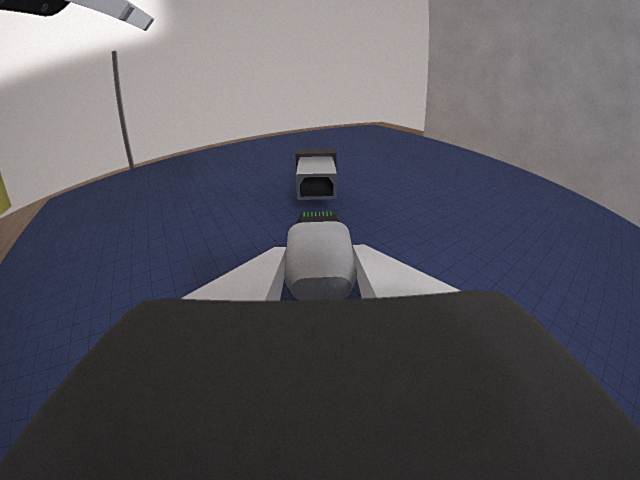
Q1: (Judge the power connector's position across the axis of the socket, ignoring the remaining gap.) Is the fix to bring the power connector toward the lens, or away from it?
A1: Toward the lens, 1.3 mm.
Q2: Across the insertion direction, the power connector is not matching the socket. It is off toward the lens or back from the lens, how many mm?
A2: Back from the lens, 1.3 mm.
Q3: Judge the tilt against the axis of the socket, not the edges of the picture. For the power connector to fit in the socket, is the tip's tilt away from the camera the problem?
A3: No
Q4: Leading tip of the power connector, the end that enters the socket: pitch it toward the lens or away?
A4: Away
